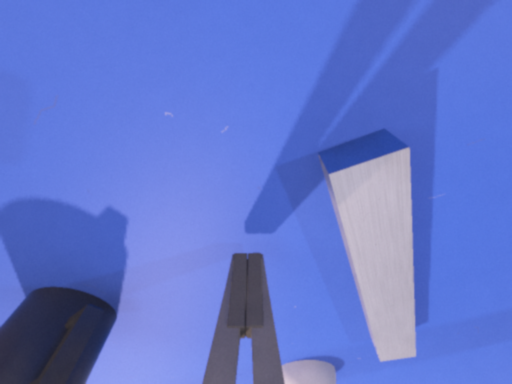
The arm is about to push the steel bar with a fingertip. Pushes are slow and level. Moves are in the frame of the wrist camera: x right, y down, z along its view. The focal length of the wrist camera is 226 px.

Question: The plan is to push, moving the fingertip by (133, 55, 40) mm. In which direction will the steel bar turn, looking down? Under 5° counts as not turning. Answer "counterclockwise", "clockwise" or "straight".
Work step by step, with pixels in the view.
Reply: The push goes from (247, 258) to (419, 314).
In the view, it goes mostly right.
The center of mass is at (381, 285).
The push's line passes below the center of mass.
Pushing right, below the center of mass, turns it counterclockwise.
Answer: counterclockwise

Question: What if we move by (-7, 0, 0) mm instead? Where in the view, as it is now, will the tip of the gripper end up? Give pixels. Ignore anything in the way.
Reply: (235, 258)

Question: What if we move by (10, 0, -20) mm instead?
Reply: (266, 269)

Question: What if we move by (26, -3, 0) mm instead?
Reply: (290, 253)
